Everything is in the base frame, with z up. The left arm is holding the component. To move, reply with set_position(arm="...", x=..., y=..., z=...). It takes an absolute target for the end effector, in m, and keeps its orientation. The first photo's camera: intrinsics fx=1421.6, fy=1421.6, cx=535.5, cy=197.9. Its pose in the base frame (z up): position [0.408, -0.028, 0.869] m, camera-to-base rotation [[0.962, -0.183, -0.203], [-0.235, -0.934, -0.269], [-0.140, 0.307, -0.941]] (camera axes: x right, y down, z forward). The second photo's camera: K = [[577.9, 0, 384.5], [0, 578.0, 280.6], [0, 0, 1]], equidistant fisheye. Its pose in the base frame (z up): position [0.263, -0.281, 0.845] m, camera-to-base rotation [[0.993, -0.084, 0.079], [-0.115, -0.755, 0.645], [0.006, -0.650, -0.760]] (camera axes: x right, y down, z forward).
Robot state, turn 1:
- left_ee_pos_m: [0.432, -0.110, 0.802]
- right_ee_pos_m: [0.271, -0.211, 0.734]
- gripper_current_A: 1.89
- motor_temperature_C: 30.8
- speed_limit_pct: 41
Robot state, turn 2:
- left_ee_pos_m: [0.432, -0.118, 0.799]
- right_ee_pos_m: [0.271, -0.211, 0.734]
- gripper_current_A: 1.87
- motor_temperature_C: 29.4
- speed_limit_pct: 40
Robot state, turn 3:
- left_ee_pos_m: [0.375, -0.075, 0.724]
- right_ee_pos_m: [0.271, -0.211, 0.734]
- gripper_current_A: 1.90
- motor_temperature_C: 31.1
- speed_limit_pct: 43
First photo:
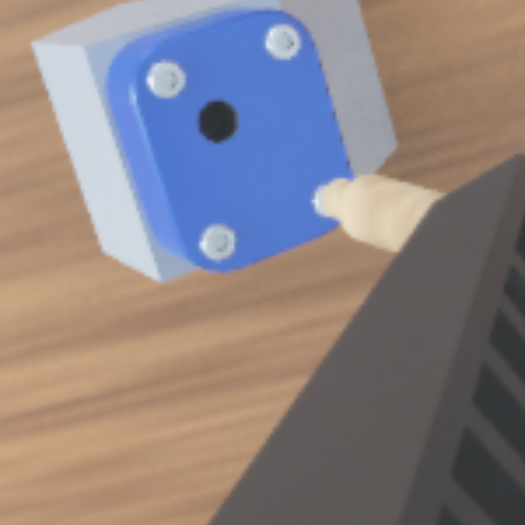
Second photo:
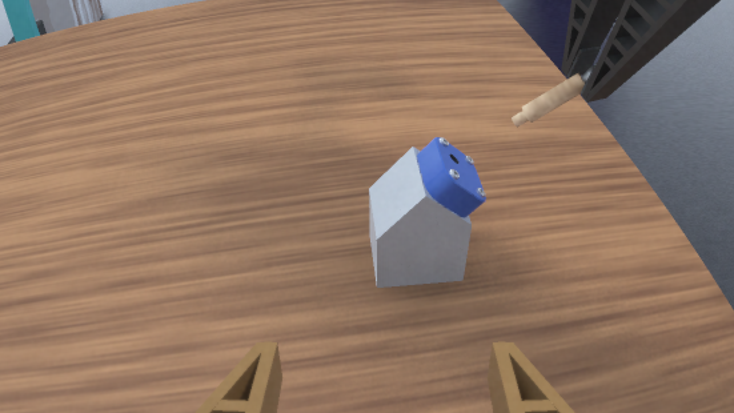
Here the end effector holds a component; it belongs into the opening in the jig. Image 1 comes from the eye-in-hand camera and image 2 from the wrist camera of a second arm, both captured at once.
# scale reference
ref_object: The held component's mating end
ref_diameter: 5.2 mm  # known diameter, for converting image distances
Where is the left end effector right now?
[0.375, -0.075, 0.724]

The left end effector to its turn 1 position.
set_position(arm="left", x=0.432, y=-0.110, z=0.802)
